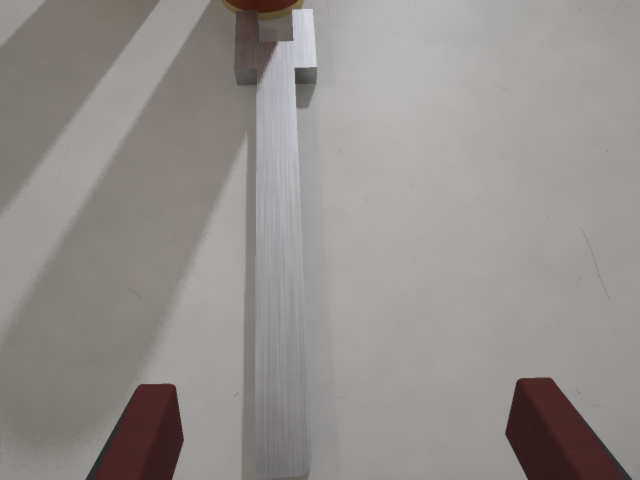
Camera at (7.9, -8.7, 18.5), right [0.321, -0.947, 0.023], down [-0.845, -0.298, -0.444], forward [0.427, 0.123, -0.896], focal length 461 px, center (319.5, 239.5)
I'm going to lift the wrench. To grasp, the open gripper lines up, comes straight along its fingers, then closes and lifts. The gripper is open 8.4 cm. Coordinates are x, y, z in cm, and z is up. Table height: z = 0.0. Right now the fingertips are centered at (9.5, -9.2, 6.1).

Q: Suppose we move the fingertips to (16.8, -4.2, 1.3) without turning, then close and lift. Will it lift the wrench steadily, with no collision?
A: Yes
